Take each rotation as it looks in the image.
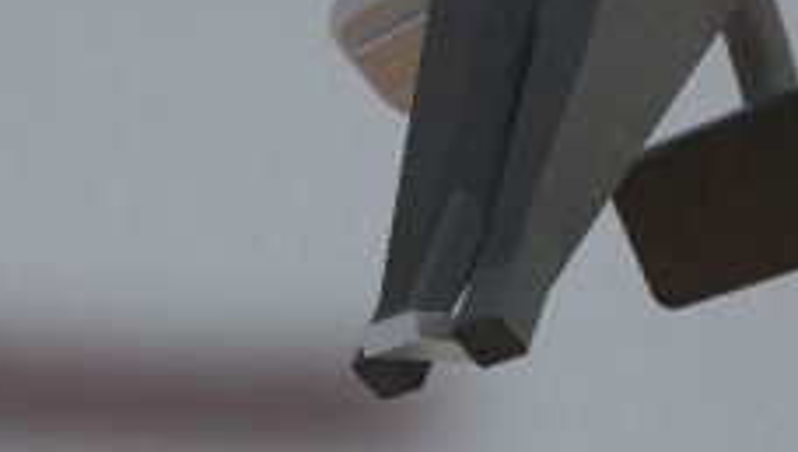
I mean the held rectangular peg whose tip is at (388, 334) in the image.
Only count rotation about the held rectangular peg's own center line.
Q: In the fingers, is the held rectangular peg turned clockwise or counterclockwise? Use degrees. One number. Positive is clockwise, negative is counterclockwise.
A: 0.0
